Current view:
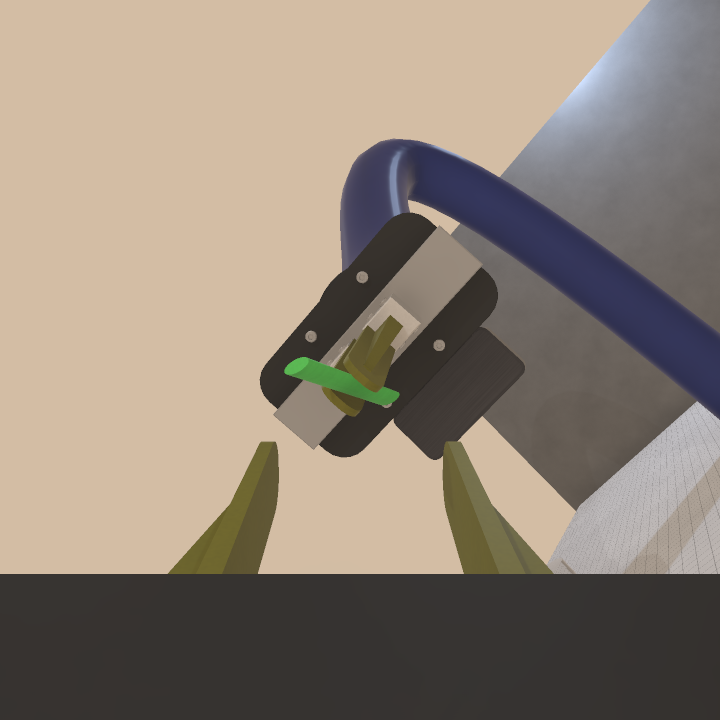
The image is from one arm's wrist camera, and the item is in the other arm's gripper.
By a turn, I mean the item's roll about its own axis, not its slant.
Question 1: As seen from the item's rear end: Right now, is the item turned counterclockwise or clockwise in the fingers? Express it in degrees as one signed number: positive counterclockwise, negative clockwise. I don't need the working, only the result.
23

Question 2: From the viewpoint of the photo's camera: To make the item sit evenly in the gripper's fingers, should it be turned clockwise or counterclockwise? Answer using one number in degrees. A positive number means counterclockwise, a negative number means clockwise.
23

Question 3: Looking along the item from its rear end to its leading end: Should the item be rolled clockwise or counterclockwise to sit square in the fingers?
Clockwise

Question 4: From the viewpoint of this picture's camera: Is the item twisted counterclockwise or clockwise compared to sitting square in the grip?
Clockwise
